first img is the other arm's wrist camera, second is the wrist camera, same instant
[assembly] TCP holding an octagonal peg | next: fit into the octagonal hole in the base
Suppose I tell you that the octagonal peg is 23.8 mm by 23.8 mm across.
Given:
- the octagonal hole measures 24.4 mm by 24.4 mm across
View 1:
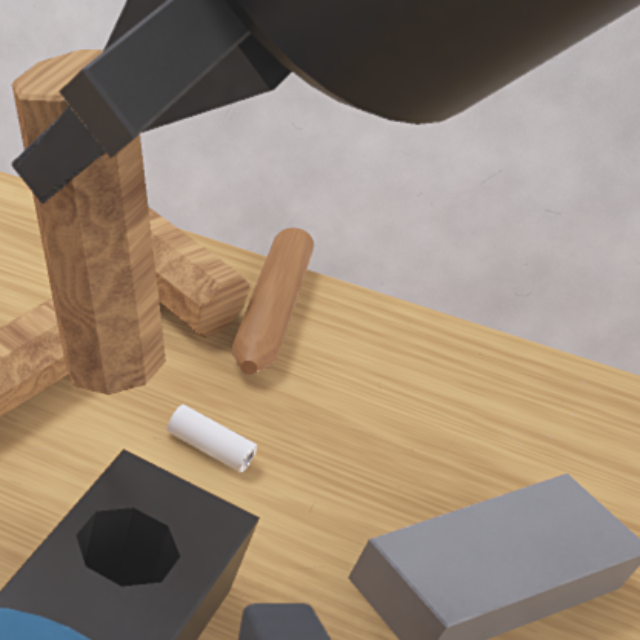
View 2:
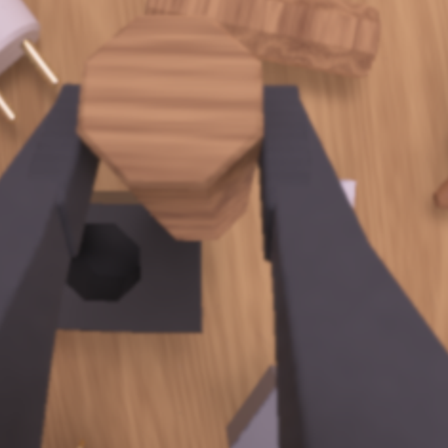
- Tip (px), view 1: (115, 366)
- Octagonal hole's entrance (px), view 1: (127, 545)
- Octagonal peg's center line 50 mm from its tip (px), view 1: (87, 185)
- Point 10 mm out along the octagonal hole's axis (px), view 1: (134, 519)
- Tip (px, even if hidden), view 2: (198, 192)
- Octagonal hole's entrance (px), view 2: (99, 262)
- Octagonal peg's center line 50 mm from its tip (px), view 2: (183, 144)
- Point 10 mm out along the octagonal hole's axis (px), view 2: (94, 271)
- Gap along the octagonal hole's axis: 0.0262 m
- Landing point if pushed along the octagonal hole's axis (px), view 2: (196, 181)
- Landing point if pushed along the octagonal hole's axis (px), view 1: (99, 438)

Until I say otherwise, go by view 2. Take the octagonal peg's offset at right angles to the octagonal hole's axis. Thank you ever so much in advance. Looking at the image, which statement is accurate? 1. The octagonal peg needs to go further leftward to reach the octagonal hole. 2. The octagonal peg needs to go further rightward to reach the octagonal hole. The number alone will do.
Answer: 1

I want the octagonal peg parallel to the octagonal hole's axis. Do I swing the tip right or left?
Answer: Left

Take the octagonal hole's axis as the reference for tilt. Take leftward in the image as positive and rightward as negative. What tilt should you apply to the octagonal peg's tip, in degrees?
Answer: 4°

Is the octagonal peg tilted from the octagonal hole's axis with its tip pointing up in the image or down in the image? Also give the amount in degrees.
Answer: Down, 16°

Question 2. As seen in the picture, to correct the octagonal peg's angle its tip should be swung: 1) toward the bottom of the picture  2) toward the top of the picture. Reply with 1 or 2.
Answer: 2

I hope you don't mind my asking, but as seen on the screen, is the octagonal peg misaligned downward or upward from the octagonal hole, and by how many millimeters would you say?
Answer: Upward, 25.0 mm

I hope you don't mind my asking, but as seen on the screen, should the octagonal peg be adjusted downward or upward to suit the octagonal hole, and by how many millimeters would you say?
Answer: Downward, 25.0 mm

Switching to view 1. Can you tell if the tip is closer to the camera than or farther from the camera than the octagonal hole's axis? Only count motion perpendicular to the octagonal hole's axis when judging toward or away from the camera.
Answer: Farther

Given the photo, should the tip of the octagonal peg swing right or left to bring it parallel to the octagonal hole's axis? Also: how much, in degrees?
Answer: Left, 17°

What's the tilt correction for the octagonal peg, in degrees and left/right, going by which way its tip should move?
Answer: 17° left
